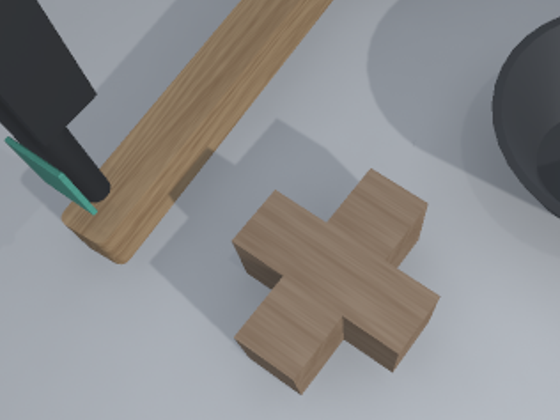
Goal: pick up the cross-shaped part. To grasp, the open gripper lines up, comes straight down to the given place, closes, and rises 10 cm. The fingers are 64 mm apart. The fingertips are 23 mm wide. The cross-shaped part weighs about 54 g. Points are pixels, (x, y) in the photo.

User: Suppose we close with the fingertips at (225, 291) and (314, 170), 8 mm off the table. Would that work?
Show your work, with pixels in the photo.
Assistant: Way in: clear.
The fingers overlap it by 19 mm from their tips.
Width at the pads: 26 mm
Once gripped, the pads press on it about 5° from head-on.
Weight: about 54 g
Center of mass: (335, 283), 33 mm horizontally from the middle of where it's gripped
The pads can hold that.
Answer: Yes.
